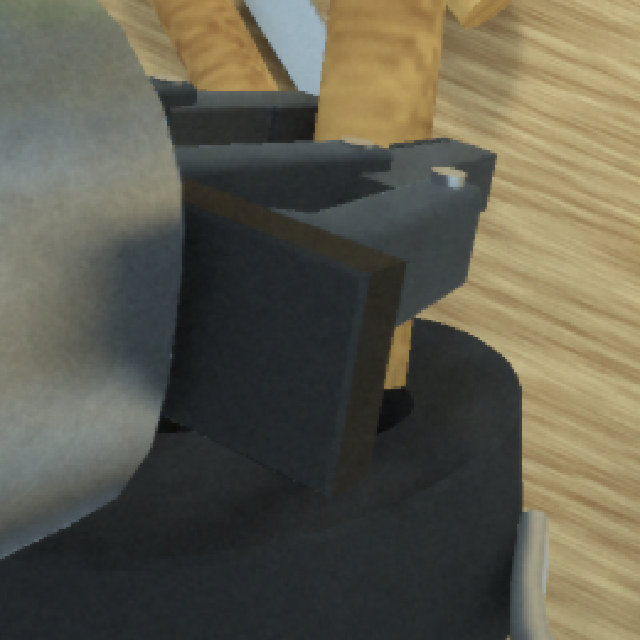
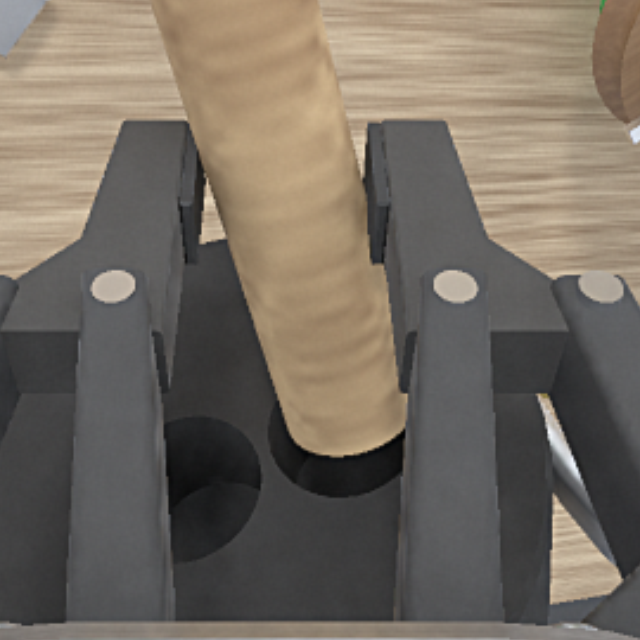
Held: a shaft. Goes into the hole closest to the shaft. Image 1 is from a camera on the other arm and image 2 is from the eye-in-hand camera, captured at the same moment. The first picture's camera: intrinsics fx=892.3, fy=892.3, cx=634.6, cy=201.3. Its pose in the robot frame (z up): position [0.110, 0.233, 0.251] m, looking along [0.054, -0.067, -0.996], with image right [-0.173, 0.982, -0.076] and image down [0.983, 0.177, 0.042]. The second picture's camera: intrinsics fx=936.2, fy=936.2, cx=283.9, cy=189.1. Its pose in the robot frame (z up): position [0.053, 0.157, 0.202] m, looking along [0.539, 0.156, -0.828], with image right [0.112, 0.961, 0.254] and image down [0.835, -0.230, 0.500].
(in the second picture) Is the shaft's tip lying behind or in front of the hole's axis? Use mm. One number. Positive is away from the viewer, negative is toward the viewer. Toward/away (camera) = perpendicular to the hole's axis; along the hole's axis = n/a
-1.4
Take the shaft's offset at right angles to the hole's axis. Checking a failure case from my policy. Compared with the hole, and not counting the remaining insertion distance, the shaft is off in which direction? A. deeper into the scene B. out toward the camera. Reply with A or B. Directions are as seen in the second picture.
B
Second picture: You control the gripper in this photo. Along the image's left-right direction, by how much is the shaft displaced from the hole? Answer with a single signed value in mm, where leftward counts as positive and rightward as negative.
-1.7 mm
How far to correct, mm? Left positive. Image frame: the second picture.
1.7 mm
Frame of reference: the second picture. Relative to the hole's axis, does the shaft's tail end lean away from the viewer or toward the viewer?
away
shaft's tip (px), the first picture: (346, 381)
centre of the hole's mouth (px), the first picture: (342, 409)
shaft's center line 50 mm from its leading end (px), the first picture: (378, 93)
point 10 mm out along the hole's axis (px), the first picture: (339, 355)
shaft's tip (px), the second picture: (350, 409)
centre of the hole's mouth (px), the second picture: (343, 424)
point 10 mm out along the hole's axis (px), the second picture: (333, 389)
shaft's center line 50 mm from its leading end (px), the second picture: (264, 104)
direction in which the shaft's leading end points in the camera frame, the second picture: [0.25, 0.87, 0.42]
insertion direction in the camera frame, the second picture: [0.19, 0.69, 0.70]
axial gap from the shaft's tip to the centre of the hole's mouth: 5.9 mm
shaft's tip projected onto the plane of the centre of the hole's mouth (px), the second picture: (356, 429)
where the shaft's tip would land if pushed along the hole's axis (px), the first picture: (348, 413)
